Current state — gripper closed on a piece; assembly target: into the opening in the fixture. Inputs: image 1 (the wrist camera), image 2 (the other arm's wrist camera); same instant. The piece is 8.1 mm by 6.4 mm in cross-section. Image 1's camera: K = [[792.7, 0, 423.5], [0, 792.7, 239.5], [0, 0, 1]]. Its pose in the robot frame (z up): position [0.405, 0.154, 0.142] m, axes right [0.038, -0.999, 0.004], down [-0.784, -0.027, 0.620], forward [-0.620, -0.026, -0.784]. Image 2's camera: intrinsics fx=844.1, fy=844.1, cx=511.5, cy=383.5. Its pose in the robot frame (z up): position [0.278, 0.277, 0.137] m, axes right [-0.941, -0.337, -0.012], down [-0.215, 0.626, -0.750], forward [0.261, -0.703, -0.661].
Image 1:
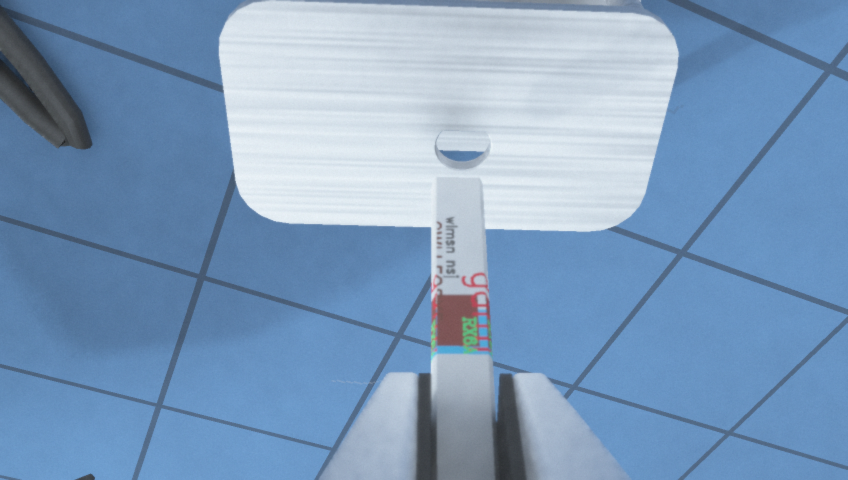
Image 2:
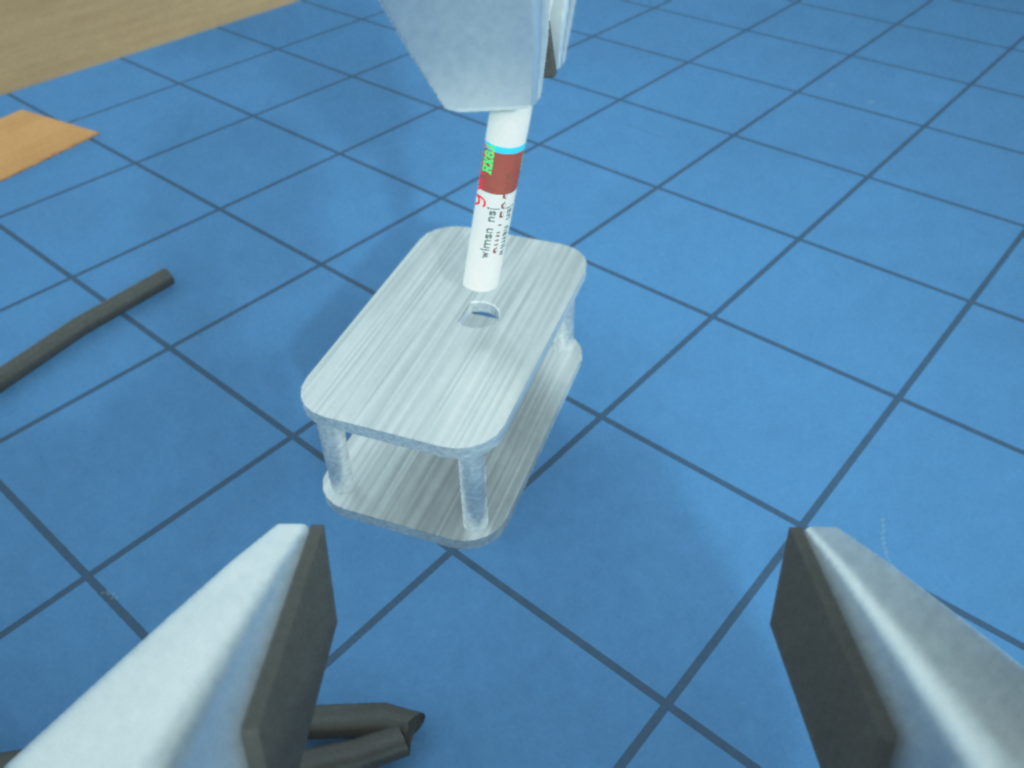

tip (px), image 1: (457, 186)
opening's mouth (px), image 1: (463, 147)
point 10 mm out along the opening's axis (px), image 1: (466, 180)
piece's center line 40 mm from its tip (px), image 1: (463, 414)
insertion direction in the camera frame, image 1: [0.00, -0.62, 0.78]
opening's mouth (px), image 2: (477, 314)
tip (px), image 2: (478, 279)
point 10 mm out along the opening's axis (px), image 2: (475, 275)
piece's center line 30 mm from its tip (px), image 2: (501, 148)
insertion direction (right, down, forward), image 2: [0.01, 0.75, 0.66]
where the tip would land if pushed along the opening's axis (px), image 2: (480, 318)
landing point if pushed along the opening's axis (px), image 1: (455, 152)
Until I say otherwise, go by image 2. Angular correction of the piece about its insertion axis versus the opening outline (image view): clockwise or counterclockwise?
clockwise
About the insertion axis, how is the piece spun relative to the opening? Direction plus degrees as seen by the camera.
CCW 2°
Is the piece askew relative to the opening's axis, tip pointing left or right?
left
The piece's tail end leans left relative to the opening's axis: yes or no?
no
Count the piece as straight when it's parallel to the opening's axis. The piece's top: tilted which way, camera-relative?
Toward the camera.
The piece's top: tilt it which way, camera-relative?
Away from the camera.
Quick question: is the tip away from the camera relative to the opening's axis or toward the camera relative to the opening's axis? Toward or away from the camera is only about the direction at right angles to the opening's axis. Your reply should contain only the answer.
toward
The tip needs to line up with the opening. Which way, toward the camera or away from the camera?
away
